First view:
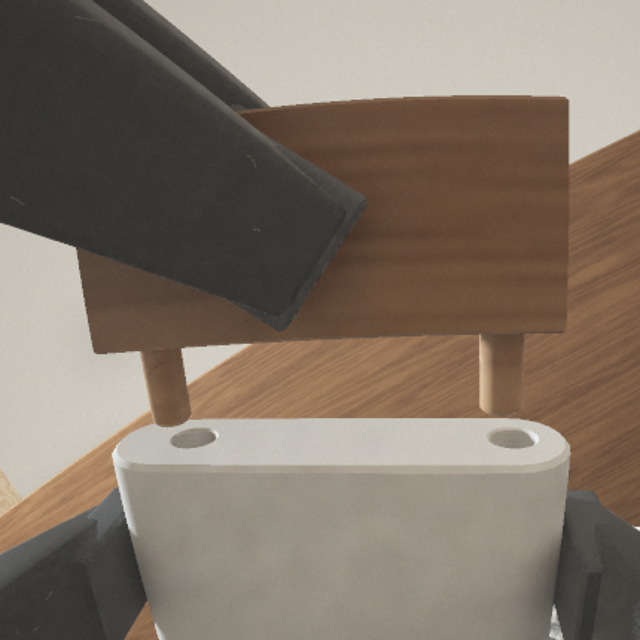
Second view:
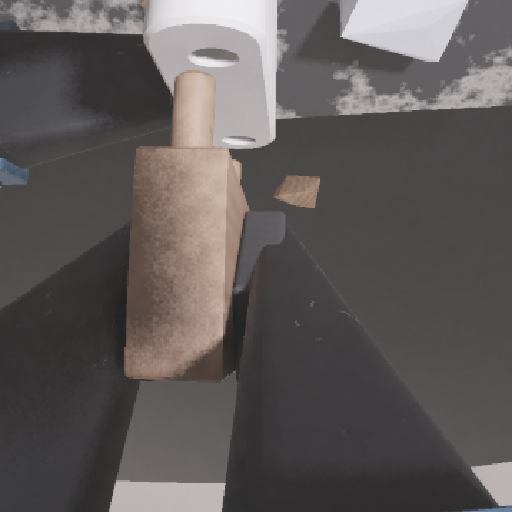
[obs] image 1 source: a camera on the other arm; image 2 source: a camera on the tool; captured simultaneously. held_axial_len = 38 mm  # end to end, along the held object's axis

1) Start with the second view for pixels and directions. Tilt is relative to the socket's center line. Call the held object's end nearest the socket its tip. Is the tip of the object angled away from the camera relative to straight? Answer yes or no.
yes
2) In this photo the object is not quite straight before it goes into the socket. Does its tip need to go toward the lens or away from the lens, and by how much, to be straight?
Toward the lens, 2°
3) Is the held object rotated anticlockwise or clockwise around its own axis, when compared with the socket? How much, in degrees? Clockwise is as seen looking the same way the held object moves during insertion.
0°
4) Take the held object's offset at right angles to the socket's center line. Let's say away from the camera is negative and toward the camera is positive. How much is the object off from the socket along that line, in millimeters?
+1.7 mm
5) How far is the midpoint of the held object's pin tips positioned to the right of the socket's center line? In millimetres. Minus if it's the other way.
-2.2
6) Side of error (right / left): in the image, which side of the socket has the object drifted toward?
Left
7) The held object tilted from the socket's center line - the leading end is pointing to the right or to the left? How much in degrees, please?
0°
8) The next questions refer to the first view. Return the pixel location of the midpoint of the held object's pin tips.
(330, 415)
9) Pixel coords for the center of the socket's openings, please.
(348, 437)
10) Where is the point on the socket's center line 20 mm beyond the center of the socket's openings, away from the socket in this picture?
(341, 288)
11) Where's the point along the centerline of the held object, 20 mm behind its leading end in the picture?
(317, 259)
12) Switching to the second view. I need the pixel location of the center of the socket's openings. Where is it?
(228, 107)
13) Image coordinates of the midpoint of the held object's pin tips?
(214, 127)
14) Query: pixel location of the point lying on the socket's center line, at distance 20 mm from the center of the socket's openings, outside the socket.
(224, 226)
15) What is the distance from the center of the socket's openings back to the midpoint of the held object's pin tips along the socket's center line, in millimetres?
4.0
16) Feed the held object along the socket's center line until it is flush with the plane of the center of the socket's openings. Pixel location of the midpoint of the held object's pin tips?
(215, 103)
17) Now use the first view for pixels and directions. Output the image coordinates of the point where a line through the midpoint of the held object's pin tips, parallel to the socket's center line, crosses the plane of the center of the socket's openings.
(332, 443)
